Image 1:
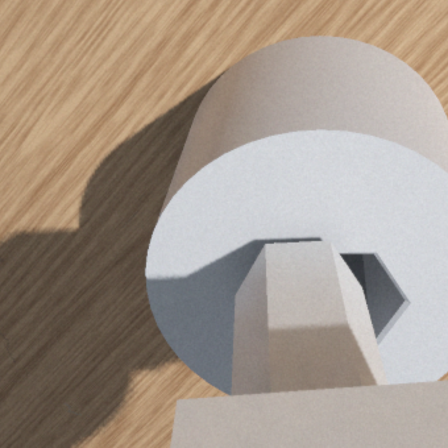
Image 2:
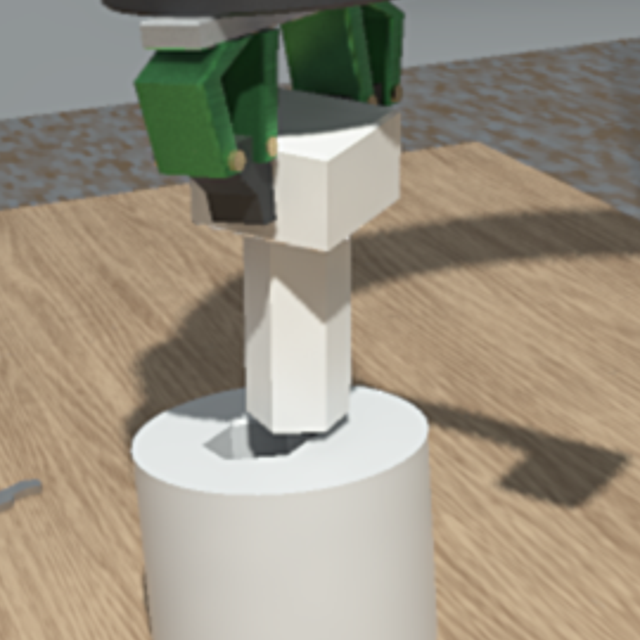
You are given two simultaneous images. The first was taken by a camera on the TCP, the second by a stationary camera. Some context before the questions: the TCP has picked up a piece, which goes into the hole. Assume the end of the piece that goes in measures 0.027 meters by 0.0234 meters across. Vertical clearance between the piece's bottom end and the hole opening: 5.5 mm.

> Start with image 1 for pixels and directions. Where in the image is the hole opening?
[339, 304]
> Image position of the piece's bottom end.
[299, 291]
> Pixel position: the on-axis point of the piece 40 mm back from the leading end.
[313, 420]
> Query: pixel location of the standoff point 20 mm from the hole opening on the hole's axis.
[342, 368]
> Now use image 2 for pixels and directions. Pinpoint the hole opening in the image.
[257, 437]
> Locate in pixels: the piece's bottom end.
[298, 410]
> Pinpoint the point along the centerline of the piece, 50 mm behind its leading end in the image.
[297, 234]
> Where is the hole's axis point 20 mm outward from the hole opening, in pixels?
[251, 365]
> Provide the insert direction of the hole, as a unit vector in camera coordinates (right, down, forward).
[0.06, 0.94, 0.34]
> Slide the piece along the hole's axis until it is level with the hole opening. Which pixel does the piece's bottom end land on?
[300, 429]
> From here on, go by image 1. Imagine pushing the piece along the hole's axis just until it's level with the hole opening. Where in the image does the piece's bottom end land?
[299, 275]
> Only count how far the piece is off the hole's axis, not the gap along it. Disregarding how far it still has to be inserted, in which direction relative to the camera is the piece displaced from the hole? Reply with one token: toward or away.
toward
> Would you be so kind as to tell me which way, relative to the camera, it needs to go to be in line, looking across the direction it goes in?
Away from the camera
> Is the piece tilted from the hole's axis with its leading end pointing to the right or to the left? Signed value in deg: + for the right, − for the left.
-5
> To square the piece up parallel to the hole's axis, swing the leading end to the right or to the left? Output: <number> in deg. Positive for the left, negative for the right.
-5
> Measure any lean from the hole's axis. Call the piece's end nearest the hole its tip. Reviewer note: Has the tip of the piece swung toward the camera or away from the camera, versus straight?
The tip has swung 7° away from the camera.
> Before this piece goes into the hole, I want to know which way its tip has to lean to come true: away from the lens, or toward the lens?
Toward the lens
